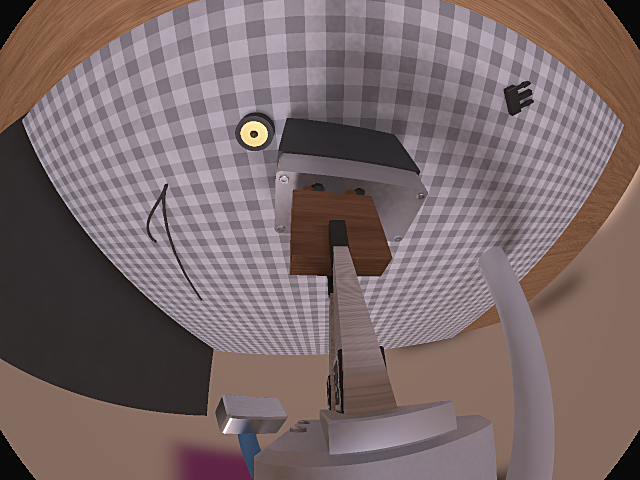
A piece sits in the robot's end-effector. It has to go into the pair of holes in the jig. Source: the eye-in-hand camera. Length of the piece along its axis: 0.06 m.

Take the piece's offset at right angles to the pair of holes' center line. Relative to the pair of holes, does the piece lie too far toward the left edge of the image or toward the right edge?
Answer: It lies too far toward the left edge.

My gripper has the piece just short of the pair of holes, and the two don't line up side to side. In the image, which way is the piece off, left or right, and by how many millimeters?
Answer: Left, 6.1 mm

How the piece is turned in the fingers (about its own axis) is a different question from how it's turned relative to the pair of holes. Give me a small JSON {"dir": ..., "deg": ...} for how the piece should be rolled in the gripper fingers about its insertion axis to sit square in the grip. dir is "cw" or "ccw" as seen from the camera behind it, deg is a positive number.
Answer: {"dir": "ccw", "deg": 8}

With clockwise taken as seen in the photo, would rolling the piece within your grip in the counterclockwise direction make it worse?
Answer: No
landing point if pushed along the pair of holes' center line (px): [329, 190]
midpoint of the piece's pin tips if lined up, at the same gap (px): [338, 193]

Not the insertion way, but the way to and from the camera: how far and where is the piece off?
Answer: 1.9 mm too close to the camera

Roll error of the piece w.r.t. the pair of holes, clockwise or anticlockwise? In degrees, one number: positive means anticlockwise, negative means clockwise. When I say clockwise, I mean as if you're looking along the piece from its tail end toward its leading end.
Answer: 0
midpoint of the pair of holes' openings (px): [338, 191]
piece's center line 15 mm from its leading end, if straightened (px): [331, 206]
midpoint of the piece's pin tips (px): [329, 192]
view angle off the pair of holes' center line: 38°
